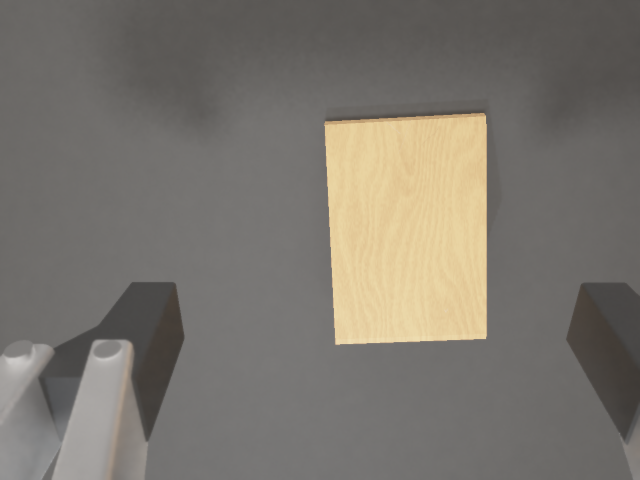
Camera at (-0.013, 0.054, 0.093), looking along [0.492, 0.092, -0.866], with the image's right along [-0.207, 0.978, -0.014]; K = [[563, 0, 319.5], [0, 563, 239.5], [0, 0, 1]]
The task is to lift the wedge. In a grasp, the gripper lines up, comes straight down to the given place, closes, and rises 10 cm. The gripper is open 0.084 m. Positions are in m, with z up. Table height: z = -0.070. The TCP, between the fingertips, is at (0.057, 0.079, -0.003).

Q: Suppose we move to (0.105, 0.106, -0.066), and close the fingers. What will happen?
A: A finger catches its edge, and pushes it aside.
